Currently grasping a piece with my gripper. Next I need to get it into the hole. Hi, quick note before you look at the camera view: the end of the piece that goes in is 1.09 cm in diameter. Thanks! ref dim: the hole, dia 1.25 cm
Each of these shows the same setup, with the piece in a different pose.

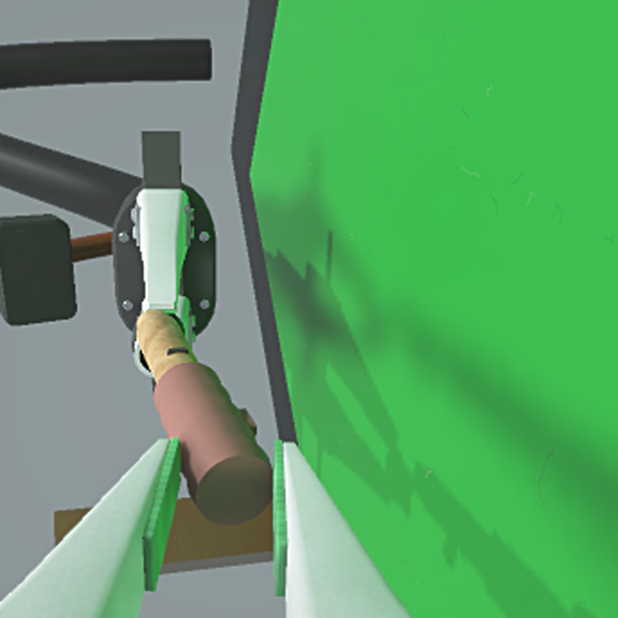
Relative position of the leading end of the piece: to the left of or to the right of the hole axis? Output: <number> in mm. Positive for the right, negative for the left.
-2.1
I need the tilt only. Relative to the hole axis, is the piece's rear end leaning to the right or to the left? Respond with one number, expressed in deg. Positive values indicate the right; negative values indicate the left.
+11
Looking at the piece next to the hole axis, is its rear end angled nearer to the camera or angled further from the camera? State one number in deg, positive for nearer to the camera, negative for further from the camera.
-1
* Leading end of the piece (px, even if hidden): [153, 324]
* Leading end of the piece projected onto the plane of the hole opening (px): [153, 323]
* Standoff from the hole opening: 1.2 mm

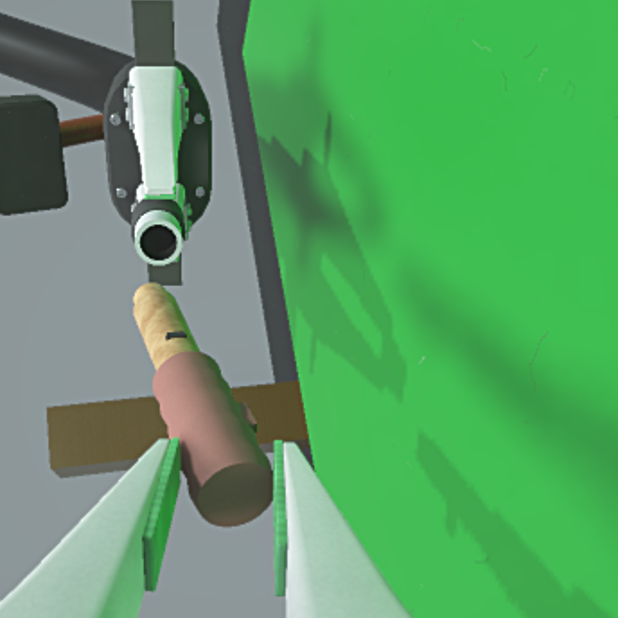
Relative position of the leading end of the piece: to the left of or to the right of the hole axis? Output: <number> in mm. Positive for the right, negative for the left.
-2.6
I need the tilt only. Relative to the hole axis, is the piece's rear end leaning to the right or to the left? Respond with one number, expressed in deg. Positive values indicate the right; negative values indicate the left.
+10
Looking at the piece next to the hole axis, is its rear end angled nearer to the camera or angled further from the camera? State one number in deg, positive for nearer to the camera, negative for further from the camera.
+1
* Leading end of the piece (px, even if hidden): [150, 298]
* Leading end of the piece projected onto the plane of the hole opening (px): [150, 275]
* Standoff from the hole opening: 18.2 mm

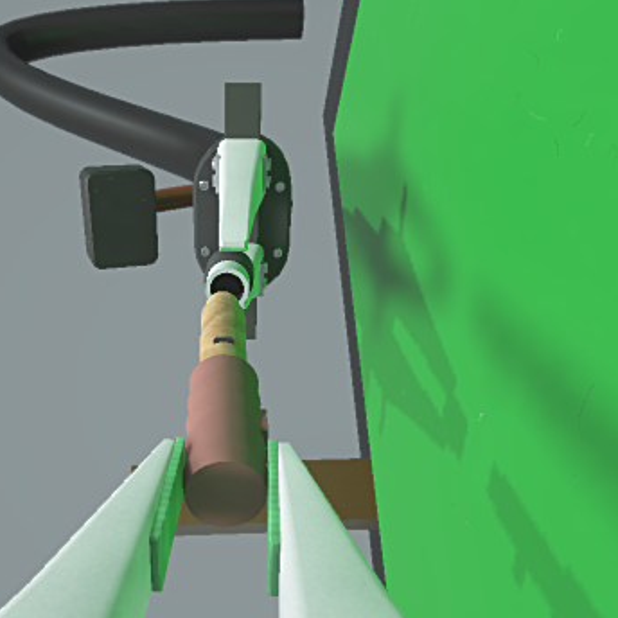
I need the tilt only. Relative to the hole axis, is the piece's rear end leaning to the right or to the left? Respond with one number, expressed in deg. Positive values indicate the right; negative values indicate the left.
+4
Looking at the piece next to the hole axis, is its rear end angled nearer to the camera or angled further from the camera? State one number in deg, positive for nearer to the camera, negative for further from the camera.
-3
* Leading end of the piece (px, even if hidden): [222, 306]
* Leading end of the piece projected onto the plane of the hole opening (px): [227, 283]
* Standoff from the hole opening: 25.2 mm

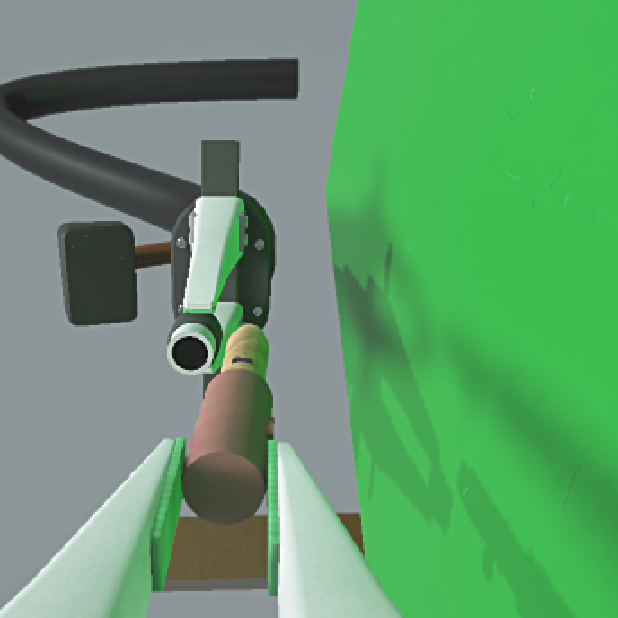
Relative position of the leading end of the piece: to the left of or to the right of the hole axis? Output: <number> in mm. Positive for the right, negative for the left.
+18.2
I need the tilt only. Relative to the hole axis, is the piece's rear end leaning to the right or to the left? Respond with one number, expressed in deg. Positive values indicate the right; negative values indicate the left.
-1
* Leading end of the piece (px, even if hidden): [249, 339]
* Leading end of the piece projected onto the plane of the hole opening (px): [249, 338]
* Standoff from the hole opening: 1.5 mm

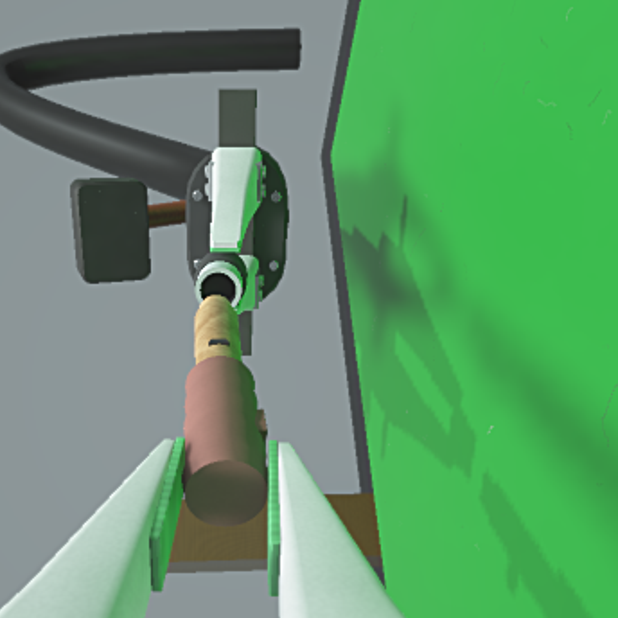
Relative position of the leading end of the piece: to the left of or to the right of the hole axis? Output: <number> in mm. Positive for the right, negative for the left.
+0.9
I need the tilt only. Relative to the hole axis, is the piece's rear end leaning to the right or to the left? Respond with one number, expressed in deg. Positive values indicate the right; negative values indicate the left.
+6
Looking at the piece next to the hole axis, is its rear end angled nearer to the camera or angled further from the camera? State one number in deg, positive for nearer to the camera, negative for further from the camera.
-4
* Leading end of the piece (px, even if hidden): [215, 310]
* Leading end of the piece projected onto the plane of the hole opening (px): [218, 301]
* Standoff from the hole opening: 10.7 mm
